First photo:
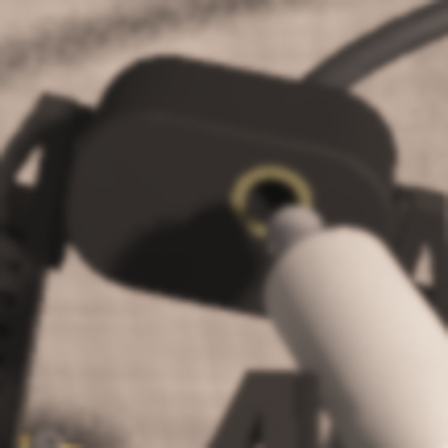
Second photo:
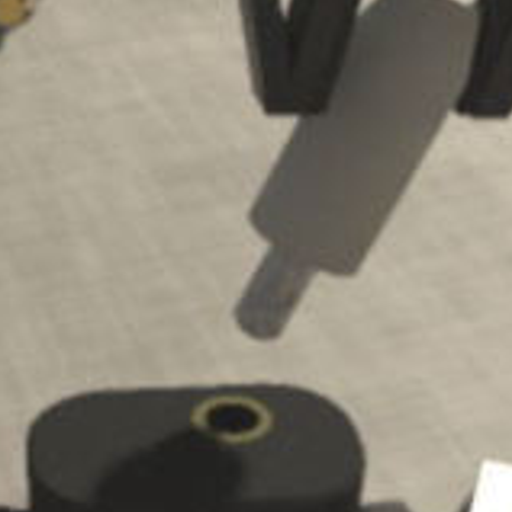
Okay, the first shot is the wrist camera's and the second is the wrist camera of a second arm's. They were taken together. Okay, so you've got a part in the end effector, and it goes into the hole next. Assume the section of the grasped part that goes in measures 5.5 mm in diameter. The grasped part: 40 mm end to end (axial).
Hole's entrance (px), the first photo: (272, 202)
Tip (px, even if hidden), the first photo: (288, 226)
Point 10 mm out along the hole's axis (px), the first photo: (262, 249)
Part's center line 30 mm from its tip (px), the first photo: (409, 408)
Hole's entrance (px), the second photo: (232, 418)
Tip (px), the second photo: (252, 329)
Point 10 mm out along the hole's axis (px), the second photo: (237, 337)
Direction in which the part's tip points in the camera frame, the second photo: [-0.41, 0.83, 0.37]
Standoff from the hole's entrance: 9 mm
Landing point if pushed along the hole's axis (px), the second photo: (247, 403)
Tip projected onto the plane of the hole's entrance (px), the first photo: (296, 184)
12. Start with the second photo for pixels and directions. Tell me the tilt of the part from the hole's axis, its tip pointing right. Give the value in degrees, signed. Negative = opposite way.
-24
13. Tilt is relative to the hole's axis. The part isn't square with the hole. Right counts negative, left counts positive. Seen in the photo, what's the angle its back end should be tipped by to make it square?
24°
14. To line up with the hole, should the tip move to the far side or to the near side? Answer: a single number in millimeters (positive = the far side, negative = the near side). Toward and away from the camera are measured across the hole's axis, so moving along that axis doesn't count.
-3
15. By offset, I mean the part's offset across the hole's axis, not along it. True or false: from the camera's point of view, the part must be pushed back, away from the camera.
False
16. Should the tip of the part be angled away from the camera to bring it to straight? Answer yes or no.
yes
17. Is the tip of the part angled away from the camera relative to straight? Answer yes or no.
no
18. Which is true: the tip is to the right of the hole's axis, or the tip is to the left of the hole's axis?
Right
